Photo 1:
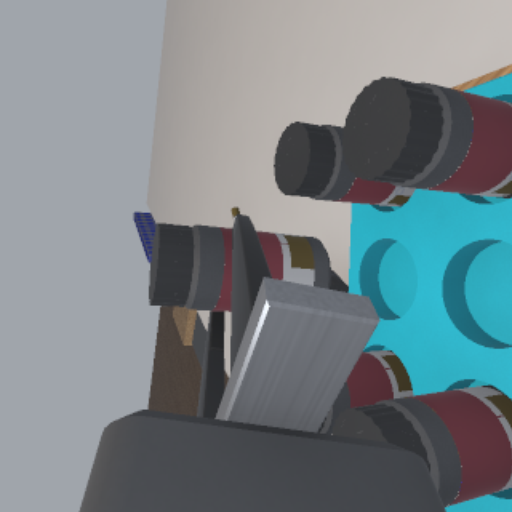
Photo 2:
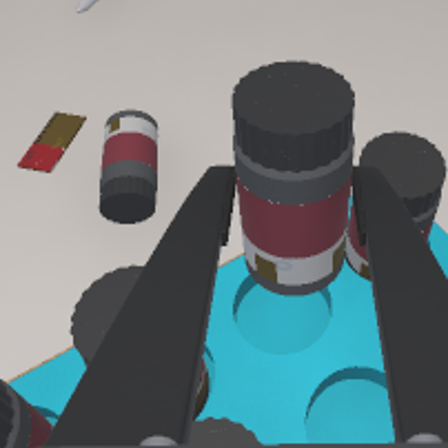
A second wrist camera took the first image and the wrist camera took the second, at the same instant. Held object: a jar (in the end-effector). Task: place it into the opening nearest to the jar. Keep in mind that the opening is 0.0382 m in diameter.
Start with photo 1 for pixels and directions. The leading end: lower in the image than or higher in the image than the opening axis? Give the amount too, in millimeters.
1.3 mm higher
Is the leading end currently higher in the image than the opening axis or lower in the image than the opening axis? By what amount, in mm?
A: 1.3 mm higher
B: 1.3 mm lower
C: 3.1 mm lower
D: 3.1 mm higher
A
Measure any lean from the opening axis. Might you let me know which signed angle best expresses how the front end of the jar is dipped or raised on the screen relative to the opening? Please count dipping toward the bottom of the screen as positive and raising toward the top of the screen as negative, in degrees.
+4°
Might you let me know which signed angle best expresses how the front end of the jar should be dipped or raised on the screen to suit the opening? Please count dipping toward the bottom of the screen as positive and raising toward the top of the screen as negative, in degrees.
-4°
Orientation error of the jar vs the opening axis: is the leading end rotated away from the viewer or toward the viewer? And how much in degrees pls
5° toward
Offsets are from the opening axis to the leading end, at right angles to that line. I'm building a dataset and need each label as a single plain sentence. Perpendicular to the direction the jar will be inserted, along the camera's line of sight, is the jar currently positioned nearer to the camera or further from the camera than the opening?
It is positioned nearer to the camera.
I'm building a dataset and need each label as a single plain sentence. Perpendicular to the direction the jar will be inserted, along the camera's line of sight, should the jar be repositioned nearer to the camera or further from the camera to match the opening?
It should be repositioned further from the camera.
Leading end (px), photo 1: (313, 276)
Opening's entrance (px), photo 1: (385, 278)
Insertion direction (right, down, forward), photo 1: [0.92, 0.04, 0.38]
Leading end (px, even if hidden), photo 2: (294, 256)
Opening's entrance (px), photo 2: (282, 305)
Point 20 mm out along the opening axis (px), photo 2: (281, 280)
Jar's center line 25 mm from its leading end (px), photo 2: (294, 204)
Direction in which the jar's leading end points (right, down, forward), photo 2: [-0.01, 0.75, 0.66]
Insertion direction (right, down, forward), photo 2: [-0.02, 0.67, 0.74]
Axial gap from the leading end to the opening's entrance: 43.2 mm
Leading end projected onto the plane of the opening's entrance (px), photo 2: (294, 314)
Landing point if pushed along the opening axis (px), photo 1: (394, 276)
